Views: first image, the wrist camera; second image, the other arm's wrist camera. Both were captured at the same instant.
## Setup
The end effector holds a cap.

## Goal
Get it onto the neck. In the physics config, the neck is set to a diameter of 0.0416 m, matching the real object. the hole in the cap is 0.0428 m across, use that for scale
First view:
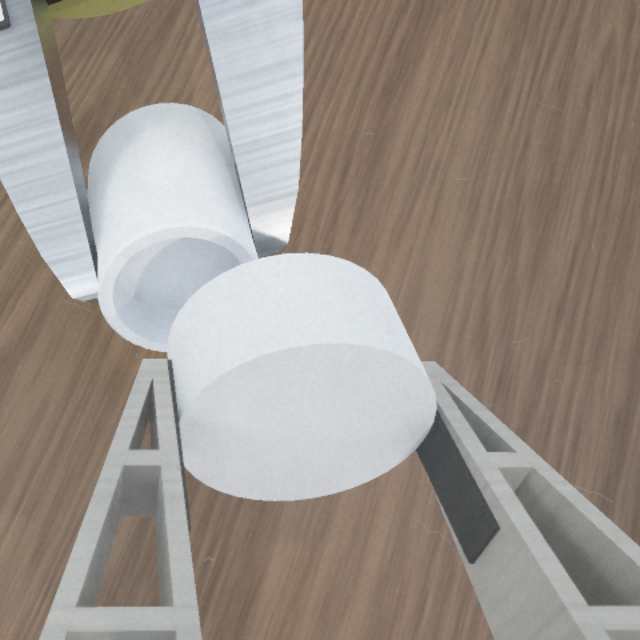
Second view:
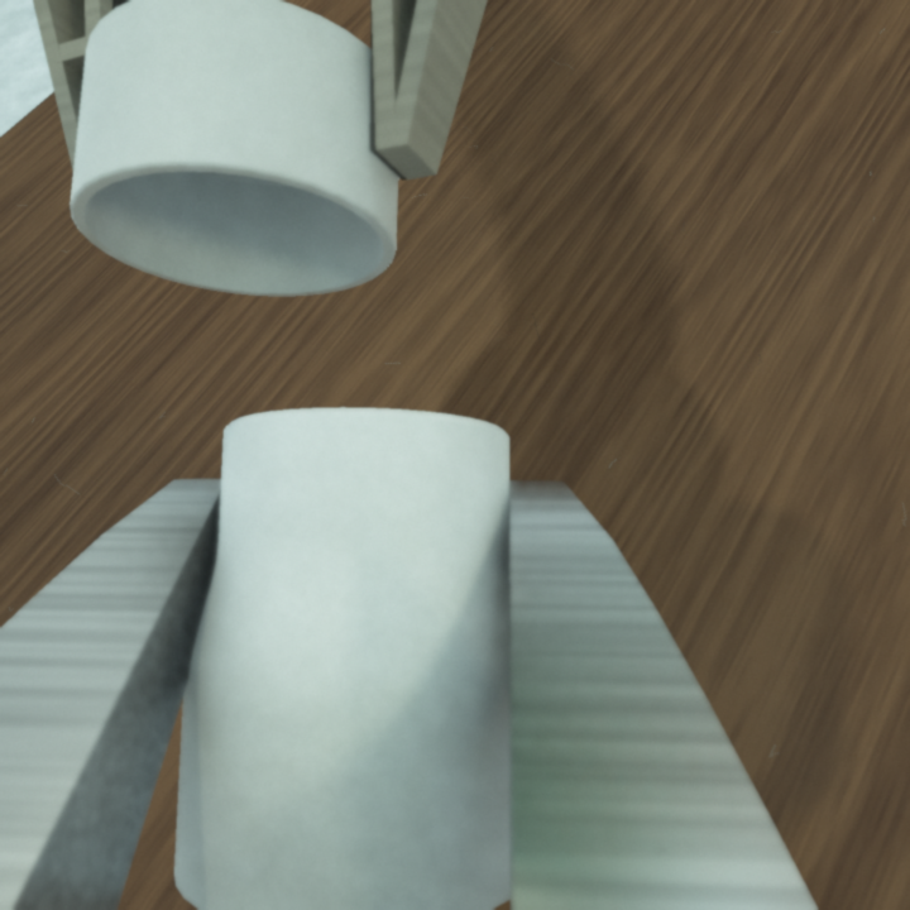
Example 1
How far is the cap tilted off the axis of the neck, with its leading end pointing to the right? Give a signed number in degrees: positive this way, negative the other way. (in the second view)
-1
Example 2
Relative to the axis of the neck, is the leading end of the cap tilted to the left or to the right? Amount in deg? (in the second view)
left, 1°
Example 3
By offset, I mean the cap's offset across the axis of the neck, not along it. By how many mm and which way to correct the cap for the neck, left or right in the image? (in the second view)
19.8 mm right
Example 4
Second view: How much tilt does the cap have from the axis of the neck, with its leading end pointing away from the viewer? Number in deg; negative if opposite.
-2
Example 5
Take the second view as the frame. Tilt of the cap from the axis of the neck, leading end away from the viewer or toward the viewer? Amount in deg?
toward, 2°
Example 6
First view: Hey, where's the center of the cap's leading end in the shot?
(277, 341)
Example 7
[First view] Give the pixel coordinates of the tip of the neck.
(180, 294)
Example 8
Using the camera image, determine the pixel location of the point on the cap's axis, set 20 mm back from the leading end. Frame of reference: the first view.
(298, 417)
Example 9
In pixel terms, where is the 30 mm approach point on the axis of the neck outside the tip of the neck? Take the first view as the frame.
(192, 381)
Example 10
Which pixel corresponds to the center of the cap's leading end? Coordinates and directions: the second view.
(240, 242)
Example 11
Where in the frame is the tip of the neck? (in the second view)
(369, 432)
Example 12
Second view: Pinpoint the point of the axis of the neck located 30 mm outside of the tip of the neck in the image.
(374, 238)
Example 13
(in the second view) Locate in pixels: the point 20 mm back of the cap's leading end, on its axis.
(248, 119)
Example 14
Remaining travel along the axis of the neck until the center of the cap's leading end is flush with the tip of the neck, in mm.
28.0 mm
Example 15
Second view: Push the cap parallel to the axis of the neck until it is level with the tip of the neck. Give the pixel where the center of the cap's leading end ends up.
(232, 427)
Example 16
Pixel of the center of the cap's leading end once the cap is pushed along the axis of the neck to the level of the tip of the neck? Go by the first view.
(255, 263)
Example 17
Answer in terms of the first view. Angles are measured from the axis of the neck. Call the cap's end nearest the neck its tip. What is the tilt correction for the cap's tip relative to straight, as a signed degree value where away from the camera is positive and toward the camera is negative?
+2°
